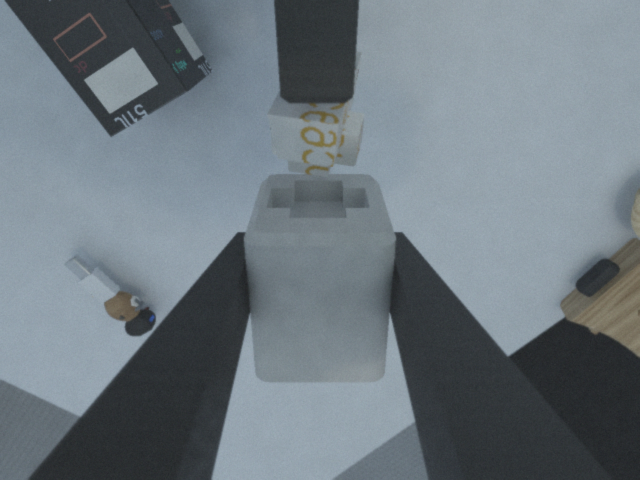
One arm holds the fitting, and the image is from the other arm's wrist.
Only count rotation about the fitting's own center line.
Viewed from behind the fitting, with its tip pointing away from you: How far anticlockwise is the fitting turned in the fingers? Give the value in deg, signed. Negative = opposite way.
-12

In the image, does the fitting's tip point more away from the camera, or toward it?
away

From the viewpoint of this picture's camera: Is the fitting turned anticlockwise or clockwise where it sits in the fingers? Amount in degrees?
clockwise, 12°

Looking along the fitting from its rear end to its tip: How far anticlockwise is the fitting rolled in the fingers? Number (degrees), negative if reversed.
-12
